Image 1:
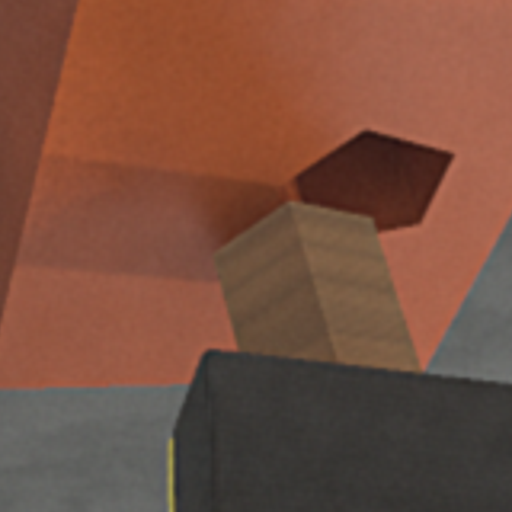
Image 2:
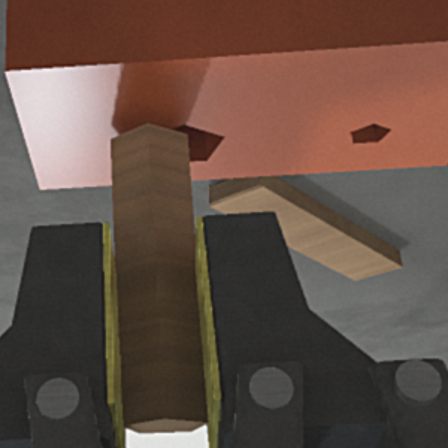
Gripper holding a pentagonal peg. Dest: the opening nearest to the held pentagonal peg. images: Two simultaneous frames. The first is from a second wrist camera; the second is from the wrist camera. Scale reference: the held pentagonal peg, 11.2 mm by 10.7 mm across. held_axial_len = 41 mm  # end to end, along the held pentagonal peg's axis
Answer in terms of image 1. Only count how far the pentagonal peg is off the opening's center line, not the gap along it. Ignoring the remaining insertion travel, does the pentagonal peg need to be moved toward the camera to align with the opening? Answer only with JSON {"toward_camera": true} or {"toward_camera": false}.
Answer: {"toward_camera": true}
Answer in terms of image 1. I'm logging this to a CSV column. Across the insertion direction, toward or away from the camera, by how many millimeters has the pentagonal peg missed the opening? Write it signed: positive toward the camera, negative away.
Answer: -2.9
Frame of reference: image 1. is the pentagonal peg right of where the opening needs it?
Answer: no
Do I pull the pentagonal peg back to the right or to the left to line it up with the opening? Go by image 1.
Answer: right
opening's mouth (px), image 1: (366, 189)
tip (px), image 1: (293, 251)
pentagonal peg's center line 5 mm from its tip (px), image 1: (311, 310)
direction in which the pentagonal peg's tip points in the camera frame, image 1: [-0.21, -0.81, 0.54]
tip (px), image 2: (149, 142)
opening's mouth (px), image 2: (183, 146)
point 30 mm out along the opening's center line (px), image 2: (199, 338)
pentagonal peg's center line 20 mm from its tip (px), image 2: (156, 271)
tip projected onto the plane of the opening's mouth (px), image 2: (148, 134)
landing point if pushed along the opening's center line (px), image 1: (289, 236)
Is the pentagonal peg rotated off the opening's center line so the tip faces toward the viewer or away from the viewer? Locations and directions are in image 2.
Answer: toward
